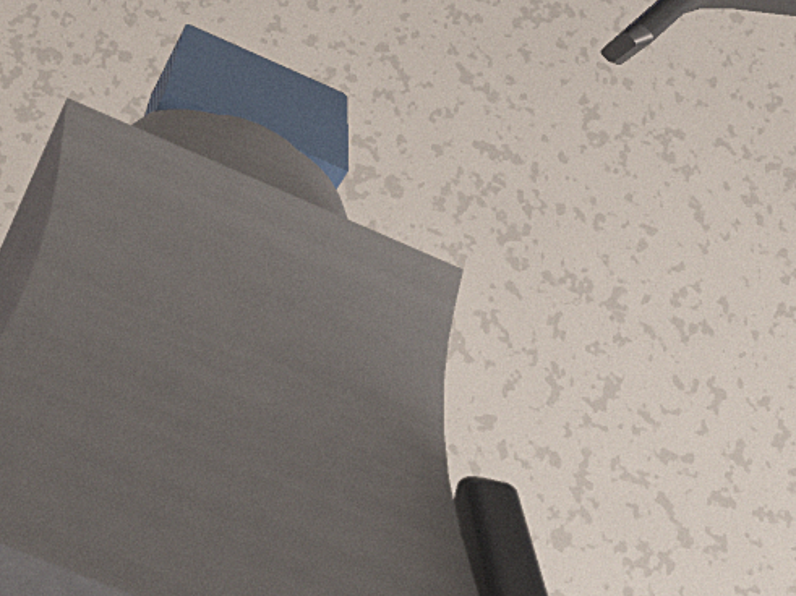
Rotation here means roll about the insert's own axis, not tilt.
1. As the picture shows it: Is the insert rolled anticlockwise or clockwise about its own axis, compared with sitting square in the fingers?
Clockwise
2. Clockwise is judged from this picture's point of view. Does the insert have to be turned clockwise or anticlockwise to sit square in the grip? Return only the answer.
Anticlockwise
